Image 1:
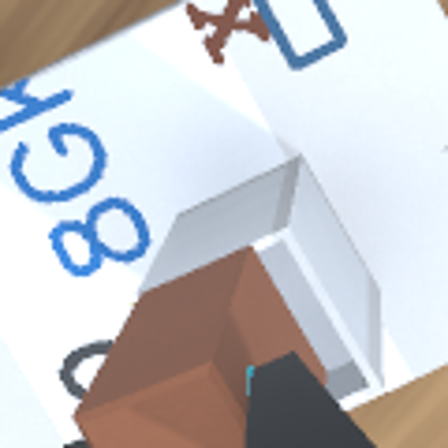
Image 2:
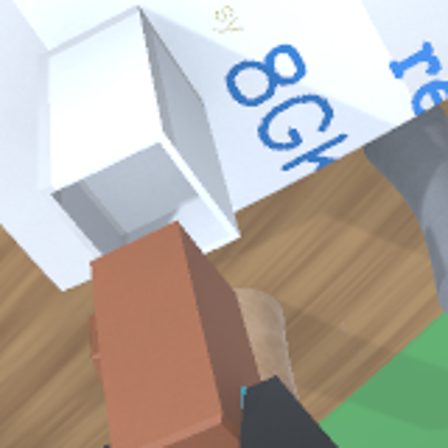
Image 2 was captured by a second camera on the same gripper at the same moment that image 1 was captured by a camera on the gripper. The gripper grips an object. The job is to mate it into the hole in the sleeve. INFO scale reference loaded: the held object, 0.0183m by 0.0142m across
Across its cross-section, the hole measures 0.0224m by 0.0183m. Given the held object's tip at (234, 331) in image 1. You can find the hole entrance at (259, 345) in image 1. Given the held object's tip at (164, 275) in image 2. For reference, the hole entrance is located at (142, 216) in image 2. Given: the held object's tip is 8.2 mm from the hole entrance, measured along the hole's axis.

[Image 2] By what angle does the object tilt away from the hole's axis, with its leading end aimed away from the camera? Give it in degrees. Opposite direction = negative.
0
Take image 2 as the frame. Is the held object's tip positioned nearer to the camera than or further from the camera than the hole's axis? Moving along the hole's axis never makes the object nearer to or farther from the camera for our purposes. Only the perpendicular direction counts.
Further
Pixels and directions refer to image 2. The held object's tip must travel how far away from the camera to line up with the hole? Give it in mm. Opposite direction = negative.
-5.2
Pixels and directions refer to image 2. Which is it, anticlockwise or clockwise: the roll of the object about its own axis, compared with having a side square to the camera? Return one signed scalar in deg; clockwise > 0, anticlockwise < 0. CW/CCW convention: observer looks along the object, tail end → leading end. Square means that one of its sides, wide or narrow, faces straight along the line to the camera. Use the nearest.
-21
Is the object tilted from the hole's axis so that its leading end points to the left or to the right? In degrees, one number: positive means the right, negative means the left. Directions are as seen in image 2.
-1
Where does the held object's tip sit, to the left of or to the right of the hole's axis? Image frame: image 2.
Right
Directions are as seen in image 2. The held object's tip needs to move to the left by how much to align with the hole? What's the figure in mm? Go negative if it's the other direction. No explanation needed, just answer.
1.7
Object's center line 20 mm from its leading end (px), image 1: (212, 400)
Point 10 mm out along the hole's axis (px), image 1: (252, 376)
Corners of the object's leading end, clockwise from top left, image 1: (150, 293), (249, 249), (318, 367), (220, 409)
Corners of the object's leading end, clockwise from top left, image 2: (96, 259), (174, 222), (228, 289), (154, 323)
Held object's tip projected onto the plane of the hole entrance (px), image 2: (157, 239)
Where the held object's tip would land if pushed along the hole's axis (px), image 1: (240, 308)
